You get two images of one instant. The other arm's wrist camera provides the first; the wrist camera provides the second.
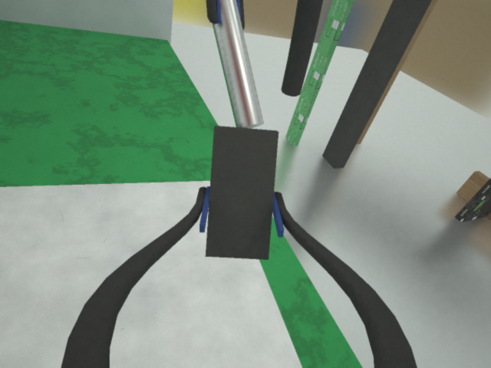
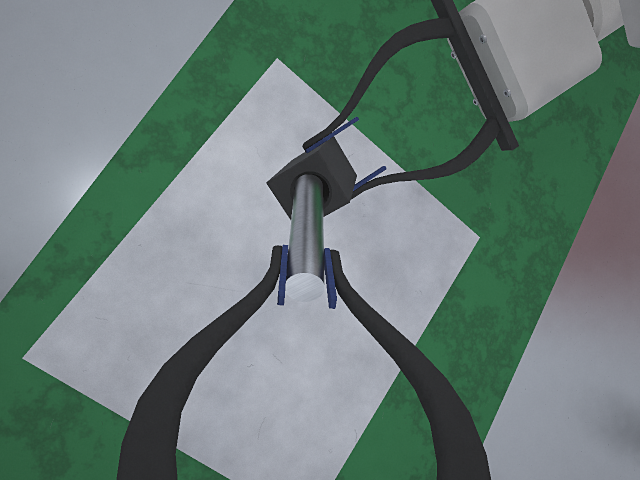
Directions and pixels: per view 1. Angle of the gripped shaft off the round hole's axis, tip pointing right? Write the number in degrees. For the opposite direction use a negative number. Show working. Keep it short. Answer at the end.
Tip at (250, 126)
50 mm back along its center line: (228, 33)
If it were straight, that would be at (257, 31)
The difference has a component of 28.2 px left
At about 1.9 px/mm, that's 28.2 / 1.9 = 14.8 mm
Its rear end leans asin(14.8 / 50) = 17° that way, so its tip points right
Final answer: 17
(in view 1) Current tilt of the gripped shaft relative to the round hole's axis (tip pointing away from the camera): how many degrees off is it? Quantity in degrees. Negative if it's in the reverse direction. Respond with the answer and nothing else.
0
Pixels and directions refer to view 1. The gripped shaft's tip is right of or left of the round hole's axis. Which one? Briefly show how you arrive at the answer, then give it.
Tip at (250, 126), round hole at (243, 131)
Gap along the axis ≈ 2.4 mm
Pushed straight in, it lands at (249, 131)
Its miss has a component of 6.5 px right
Scale that way ≈ 1.86 px/mm
Offset = 6.5 / 1.86 = 3.5 mm
Final answer: Right
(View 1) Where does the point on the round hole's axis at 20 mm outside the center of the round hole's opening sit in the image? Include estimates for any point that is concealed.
(246, 93)
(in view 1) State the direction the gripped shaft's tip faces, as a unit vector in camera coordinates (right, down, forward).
[0.23, 0.97, 0.06]
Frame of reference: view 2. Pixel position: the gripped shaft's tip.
(308, 187)
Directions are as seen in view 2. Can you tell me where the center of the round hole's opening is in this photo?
(310, 192)
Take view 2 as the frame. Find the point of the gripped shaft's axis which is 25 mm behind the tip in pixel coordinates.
(307, 213)
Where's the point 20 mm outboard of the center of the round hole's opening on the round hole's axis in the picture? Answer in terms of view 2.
(303, 203)
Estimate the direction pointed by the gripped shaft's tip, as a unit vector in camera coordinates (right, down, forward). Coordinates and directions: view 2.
[0.00, -0.61, 0.80]
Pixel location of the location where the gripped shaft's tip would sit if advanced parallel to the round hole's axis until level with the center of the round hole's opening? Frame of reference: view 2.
(309, 185)
